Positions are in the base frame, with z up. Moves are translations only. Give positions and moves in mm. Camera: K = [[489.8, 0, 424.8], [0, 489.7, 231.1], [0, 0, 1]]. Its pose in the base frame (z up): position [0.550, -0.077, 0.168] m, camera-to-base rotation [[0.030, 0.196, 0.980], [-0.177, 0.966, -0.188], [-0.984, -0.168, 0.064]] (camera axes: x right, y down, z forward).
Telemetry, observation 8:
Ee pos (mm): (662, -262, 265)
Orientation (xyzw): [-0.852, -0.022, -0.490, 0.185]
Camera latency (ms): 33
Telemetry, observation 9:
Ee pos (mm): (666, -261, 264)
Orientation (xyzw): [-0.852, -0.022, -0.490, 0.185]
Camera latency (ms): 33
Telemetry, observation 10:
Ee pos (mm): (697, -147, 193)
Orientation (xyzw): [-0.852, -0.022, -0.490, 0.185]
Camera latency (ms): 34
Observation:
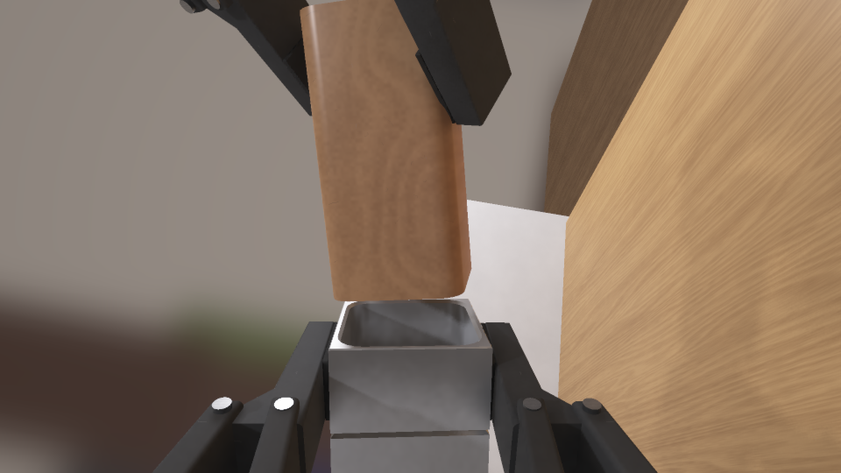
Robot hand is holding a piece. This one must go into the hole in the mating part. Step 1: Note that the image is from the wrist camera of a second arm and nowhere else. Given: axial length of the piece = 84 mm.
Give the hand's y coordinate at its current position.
-147 mm
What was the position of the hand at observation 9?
(666, -261, 264)
